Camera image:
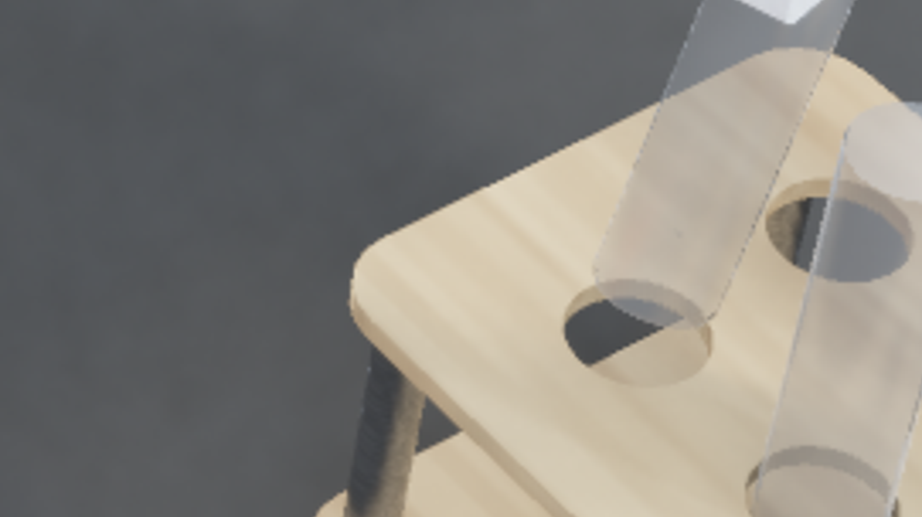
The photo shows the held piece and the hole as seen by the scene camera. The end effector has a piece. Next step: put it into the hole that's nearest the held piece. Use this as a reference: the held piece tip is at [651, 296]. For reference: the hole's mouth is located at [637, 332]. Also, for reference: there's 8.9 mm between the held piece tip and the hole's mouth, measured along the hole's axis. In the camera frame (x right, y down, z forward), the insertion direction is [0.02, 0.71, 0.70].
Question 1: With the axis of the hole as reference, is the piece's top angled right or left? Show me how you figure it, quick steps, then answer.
Leading end at [651, 296]
20 mm back along its center line: [742, 84]
If it were straight, that would be at [691, 118]
The difference has a component of 42.5 px right
At about 13.27 px/mm, that's 42.5 / 13.27 = 3.2 mm
Its top leans asin(3.2 / 20) = 9° that way, so its leading end points left
Answer: right

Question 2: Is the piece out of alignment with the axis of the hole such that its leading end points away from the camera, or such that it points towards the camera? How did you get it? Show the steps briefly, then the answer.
If it were straight, the piece would be seen about 45° from end-on
It's seen about 64° from end-on
Its top leans 64 - 45 = 19° away from the camera, so its leading end points towards the camera
Answer: towards

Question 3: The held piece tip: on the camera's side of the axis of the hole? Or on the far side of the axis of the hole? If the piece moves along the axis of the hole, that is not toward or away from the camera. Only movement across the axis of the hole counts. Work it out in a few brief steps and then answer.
Leading end at [651, 296], hole at [637, 332]
Gap along the axis ≈ 8.9 mm
Pushed straight in, it lands at [635, 371]
Its miss has a component of 38.3 px towards the camera
Scale that way ≈ 8.82 px/mm
Offset = 38.3 / 8.82 = 4.3 mm
Answer: camera's side
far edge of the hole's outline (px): [649, 281]
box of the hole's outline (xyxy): [562, 279, 713, 387]
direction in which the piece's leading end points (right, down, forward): [-0.23, 0.84, 0.48]
